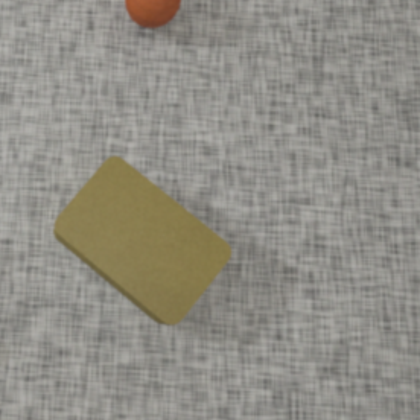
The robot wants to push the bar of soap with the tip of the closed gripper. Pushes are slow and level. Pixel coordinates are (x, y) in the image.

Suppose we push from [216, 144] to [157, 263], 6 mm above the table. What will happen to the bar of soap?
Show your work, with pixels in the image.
In the image, it goes mostly down.
The center of mass is at [138, 241].
The push's line passes right of the center of mass.
Pushing down, right of the center of mass, turns it clockwise.
Answer: It slides, and turns clockwise by about 35° (seen from above).
